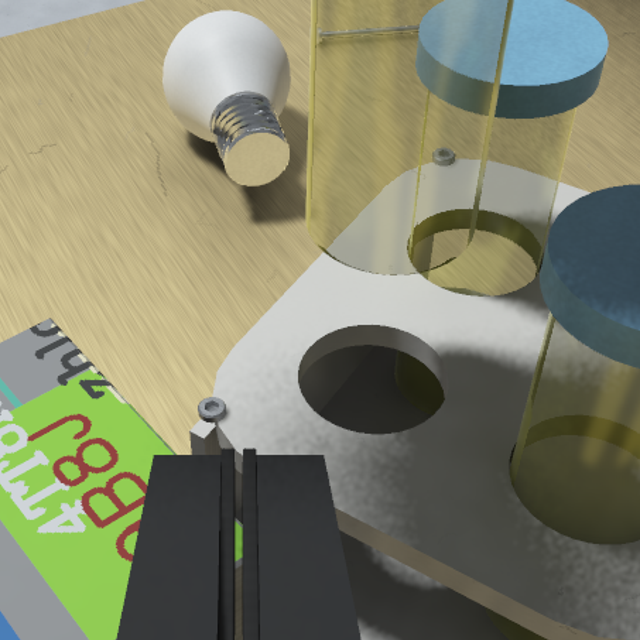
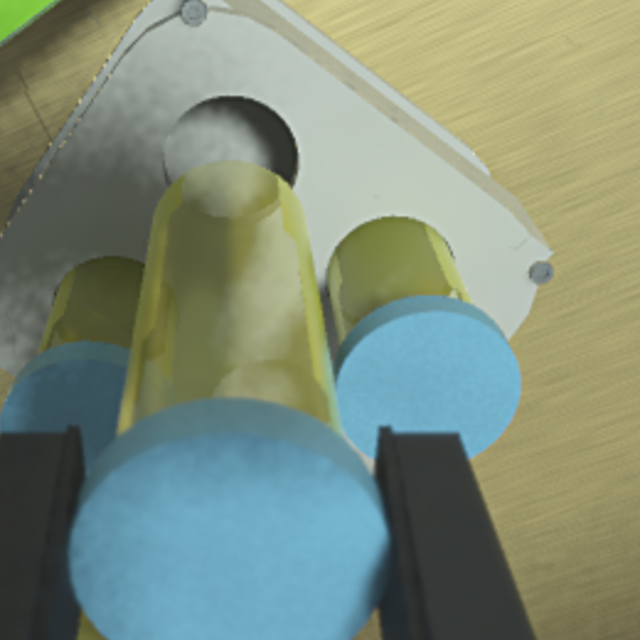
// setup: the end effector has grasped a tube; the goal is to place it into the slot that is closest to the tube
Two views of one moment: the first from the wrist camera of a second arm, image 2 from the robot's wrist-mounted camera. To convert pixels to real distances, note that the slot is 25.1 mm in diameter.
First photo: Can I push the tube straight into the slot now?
Yes. It's lined up and straight, so push it straight in.

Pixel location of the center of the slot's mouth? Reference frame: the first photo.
(372, 376)

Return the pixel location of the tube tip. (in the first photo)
(389, 224)

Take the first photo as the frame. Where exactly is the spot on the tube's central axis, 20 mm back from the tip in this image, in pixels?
(401, 105)

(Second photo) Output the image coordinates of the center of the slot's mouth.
(230, 163)

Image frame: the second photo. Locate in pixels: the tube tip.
(229, 232)

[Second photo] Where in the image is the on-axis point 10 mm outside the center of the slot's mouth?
(230, 182)

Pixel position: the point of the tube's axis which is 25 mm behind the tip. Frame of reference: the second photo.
(229, 303)

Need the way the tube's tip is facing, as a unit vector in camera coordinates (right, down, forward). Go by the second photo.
[0.00, -0.49, 0.87]

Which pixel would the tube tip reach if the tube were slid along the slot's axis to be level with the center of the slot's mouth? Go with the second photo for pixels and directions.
(229, 164)

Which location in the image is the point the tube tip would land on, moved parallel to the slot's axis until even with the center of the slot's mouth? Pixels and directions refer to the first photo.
(374, 377)
